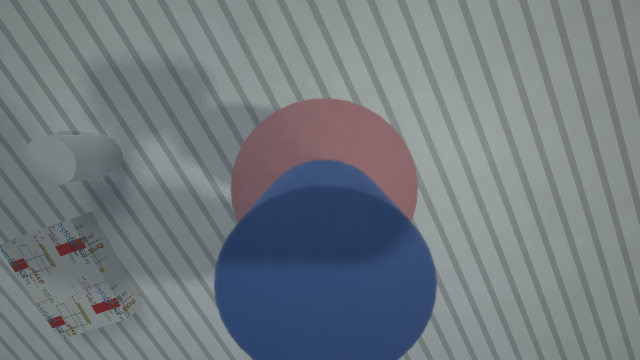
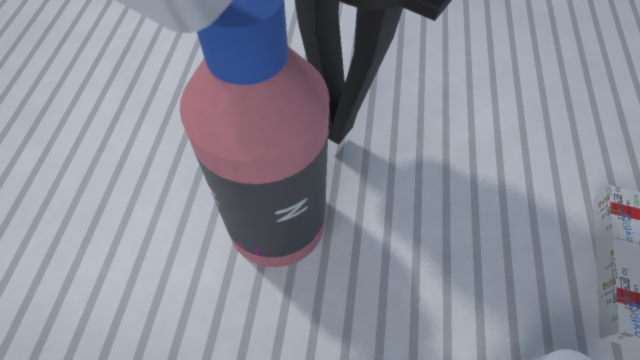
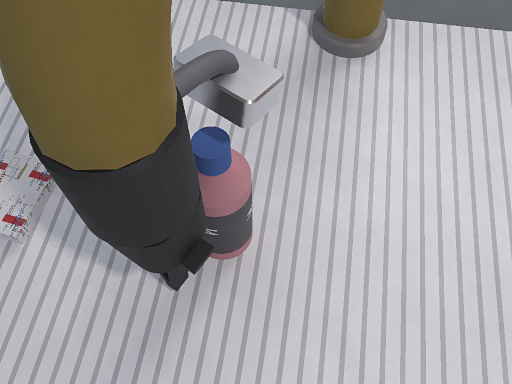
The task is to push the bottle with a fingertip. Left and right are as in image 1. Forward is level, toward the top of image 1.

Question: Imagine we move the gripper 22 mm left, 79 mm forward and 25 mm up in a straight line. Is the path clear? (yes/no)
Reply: no
